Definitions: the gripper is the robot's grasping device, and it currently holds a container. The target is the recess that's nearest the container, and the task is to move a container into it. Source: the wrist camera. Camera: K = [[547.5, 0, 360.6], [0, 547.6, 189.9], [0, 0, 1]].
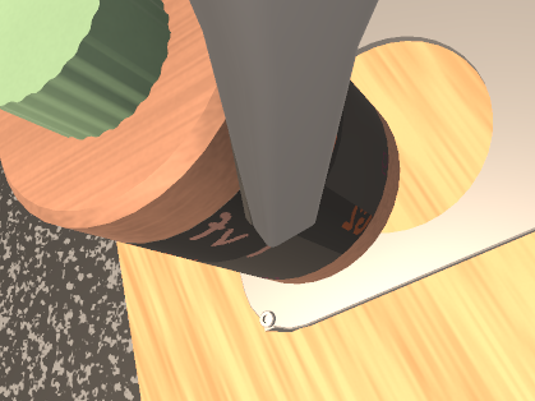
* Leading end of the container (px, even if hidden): (307, 184)
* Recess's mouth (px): (387, 130)
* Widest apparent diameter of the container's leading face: 185 px
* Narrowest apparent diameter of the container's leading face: 154 px
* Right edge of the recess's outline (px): (492, 114)
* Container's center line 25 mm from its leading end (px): (251, 150)
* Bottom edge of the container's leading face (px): (303, 276)
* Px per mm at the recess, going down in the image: 3.4
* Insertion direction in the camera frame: [0.38, 0.25, 0.89]
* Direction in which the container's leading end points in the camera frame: [0.40, 0.28, 0.87]
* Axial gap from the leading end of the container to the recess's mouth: 12 mm
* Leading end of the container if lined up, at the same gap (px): (371, 114)
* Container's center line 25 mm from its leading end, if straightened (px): (253, 153)
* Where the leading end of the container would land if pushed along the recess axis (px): (328, 195)
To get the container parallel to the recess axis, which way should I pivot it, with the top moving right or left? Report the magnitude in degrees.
1 degree right
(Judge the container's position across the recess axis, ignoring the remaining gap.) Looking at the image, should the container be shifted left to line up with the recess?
No
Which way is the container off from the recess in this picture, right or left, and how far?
Left, 18 mm
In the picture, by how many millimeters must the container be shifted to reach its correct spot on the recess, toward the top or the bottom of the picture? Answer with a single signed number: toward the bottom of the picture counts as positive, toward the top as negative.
-16 mm
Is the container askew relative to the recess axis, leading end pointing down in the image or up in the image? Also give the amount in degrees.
2 degrees down
